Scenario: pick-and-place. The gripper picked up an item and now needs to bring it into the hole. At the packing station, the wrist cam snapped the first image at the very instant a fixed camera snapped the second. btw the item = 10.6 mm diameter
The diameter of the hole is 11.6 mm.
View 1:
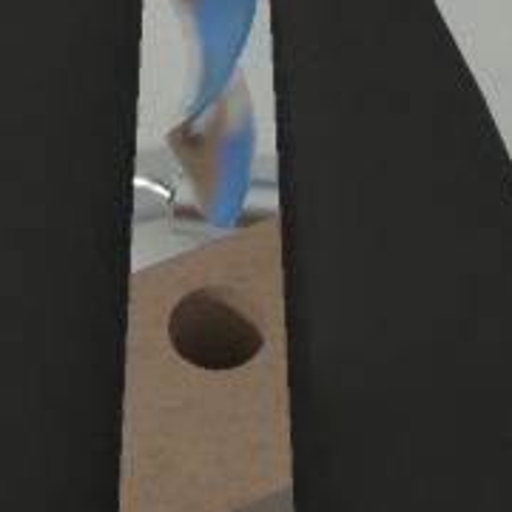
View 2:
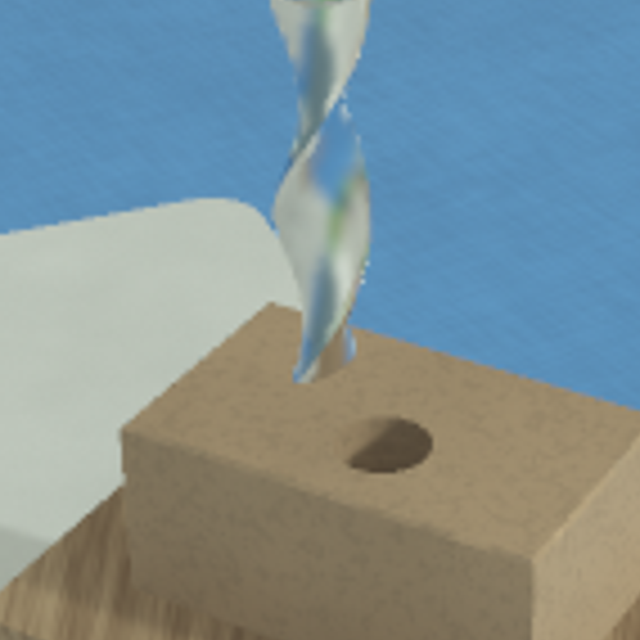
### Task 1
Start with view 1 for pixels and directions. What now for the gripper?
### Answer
Shift the item 0.08 cm right and 0.80 cm towards the camera. Then push it straight in.
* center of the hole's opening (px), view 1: (217, 327)
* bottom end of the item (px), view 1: (210, 194)
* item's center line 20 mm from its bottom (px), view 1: (209, 80)
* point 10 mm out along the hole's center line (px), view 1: (217, 276)
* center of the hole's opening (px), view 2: (382, 444)
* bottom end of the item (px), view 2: (325, 361)
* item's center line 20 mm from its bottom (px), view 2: (322, 200)
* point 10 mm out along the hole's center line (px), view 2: (381, 370)
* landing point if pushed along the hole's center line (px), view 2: (328, 470)
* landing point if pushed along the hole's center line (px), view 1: (210, 269)
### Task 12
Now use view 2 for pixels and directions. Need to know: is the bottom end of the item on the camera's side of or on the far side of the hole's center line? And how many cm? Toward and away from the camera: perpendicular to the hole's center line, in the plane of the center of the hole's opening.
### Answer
0.51 cm to the camera's side
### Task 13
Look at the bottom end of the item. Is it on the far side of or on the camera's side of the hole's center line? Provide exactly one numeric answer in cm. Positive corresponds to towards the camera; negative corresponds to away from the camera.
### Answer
0.51
